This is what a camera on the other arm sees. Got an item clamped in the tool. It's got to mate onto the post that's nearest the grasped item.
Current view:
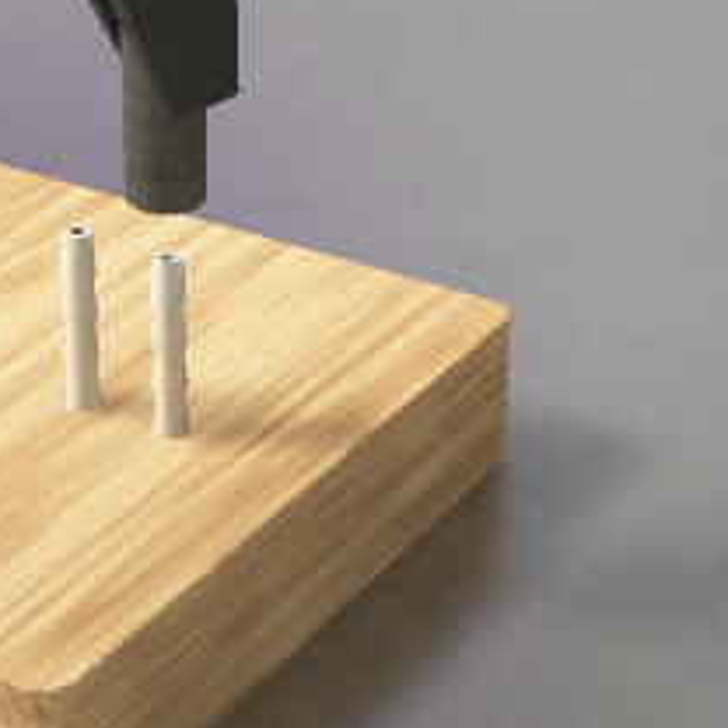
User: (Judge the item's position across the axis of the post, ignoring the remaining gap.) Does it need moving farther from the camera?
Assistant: Yes.

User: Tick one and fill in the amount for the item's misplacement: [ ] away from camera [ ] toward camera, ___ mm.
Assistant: Toward camera, 1.8 mm
